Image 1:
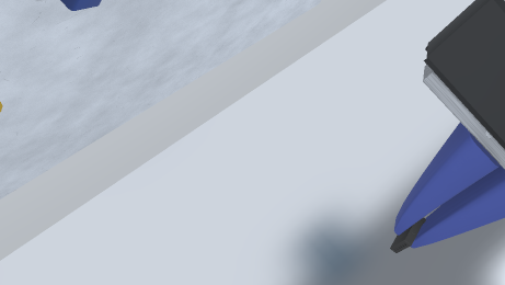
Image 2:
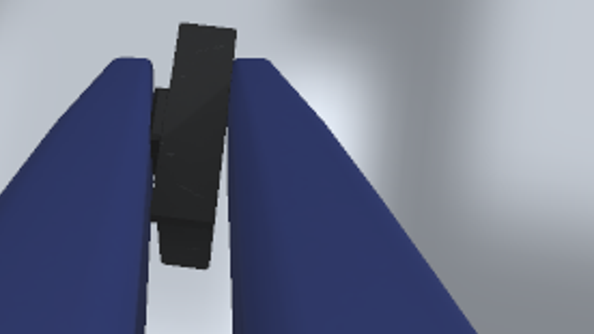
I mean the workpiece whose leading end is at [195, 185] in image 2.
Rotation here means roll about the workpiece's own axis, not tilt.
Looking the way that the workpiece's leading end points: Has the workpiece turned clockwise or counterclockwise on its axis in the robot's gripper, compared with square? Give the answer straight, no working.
Clockwise
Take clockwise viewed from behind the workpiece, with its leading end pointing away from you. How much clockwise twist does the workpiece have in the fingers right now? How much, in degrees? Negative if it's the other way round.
7
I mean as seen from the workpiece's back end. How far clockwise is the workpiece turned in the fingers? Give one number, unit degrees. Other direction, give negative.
7
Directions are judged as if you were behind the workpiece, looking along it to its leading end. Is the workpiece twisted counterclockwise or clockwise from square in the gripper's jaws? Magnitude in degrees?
7° clockwise
